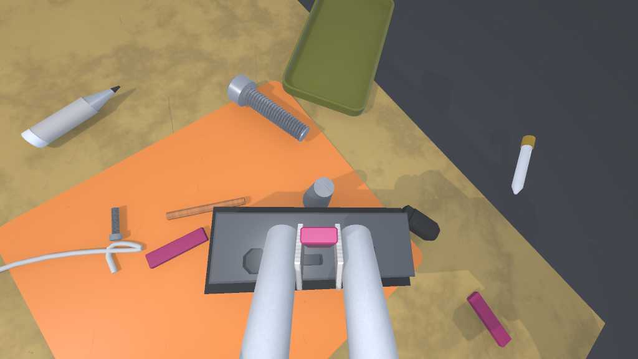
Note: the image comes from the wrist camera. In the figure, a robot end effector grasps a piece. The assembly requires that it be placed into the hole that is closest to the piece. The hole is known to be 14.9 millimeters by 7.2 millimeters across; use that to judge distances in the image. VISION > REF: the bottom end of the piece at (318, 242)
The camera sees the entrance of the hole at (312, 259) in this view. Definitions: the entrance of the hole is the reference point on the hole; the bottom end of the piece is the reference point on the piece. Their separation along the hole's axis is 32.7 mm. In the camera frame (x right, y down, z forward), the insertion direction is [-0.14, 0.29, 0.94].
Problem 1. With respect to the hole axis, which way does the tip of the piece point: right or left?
right
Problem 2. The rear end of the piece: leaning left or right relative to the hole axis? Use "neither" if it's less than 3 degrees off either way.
left
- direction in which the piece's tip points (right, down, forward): [0.00, 0.29, 0.96]
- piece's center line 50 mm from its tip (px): (318, 235)
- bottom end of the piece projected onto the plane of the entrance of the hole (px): (312, 244)
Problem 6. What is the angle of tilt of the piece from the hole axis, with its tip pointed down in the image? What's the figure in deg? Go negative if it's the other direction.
-0.4
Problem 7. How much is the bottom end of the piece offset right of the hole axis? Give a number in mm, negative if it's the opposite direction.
0.0
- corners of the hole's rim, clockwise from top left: (301, 254), (322, 253), (323, 265), (301, 265)
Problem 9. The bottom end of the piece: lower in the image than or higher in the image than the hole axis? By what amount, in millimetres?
higher, 9.8 mm
